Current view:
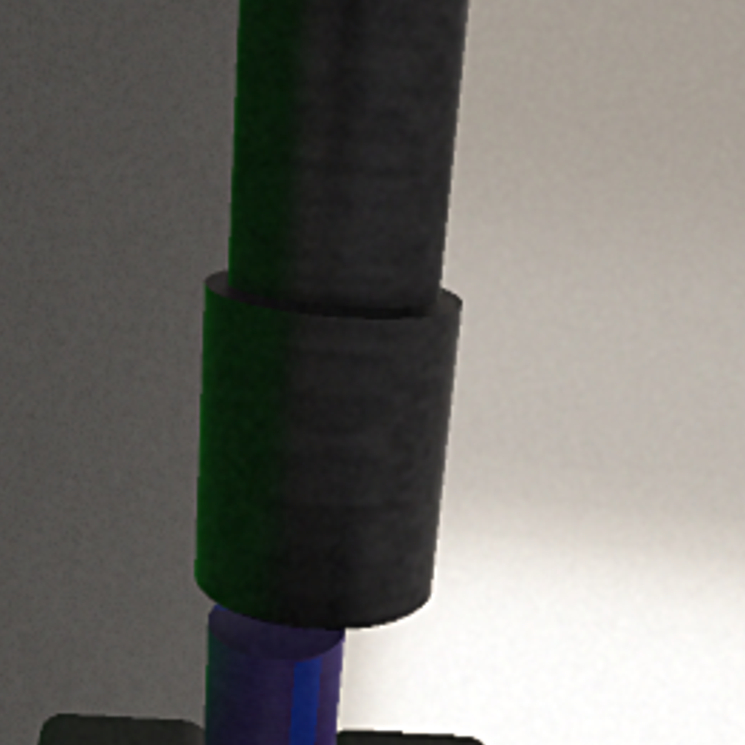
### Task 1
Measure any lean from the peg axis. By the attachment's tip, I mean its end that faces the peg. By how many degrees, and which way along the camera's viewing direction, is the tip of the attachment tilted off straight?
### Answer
8.4° toward the camera
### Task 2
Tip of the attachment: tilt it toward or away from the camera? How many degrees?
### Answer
Away, 8.4°
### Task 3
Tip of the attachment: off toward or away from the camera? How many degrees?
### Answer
Toward, 8.4°
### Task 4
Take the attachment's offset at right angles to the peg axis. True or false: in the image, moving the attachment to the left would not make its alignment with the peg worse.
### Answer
True
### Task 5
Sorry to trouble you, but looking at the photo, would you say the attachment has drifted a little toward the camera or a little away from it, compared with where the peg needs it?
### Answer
toward
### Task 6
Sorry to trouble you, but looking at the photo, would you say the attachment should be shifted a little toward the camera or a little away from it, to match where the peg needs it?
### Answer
away
